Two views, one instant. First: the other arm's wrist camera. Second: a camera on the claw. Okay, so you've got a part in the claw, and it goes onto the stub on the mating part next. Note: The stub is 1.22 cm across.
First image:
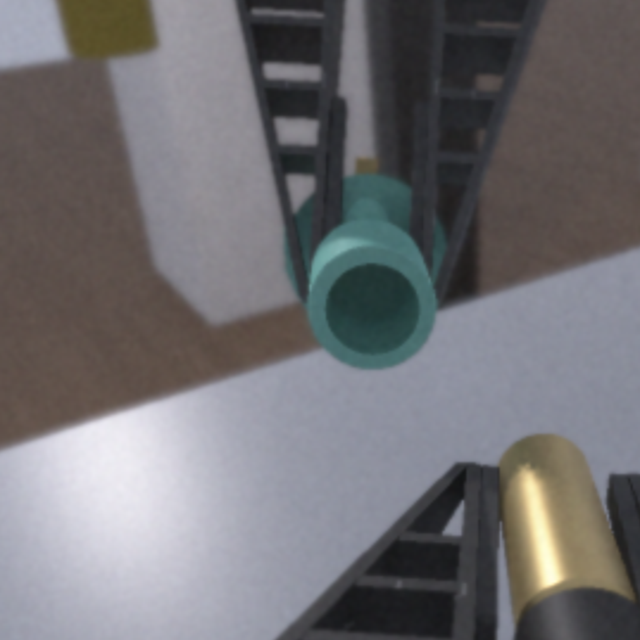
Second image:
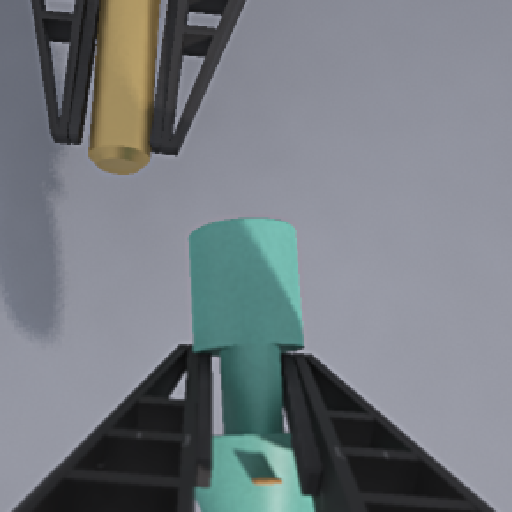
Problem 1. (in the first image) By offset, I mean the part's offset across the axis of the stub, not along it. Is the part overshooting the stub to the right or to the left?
left
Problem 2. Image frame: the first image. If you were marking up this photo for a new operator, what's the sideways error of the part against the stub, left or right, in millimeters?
Left, 21.6 mm
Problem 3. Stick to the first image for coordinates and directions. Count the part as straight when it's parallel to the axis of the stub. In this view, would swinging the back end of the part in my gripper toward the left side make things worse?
Yes
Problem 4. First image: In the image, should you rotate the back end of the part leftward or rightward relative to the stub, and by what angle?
Rightward, 6°
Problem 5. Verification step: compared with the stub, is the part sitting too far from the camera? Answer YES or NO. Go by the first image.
NO
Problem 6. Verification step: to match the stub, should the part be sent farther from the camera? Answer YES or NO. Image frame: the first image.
YES
